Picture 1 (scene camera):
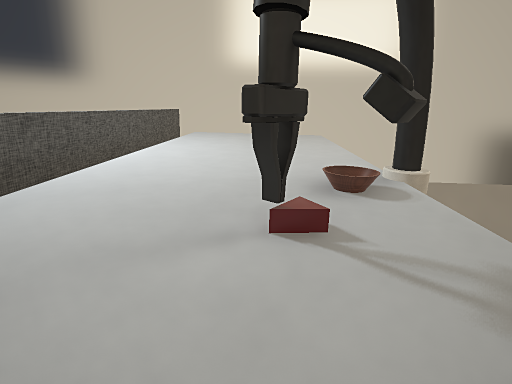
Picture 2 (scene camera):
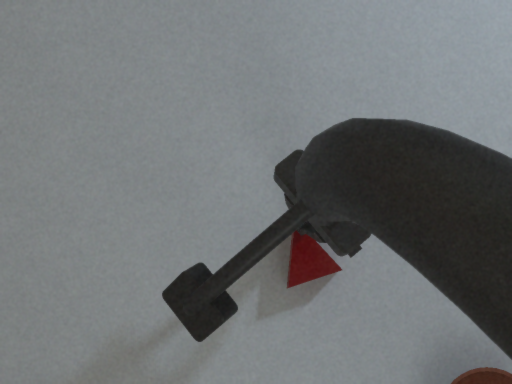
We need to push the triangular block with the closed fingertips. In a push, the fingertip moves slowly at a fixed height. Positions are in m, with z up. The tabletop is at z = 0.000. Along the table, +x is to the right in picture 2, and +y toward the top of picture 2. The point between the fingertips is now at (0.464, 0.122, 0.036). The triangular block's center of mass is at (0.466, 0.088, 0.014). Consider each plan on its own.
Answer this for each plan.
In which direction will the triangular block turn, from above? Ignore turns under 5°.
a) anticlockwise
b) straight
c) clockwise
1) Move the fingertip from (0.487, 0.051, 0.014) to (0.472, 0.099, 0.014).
a
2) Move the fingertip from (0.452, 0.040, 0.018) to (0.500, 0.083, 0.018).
a
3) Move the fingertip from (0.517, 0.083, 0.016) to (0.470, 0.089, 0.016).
c
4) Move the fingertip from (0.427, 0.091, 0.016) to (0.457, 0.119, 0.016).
c
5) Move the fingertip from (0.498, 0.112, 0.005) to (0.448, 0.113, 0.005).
a
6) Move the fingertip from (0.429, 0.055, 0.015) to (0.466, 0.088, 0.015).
a
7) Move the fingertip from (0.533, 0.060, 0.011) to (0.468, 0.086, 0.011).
a
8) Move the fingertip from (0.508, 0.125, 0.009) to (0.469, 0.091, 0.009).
b
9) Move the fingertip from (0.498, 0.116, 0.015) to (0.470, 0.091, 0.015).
b
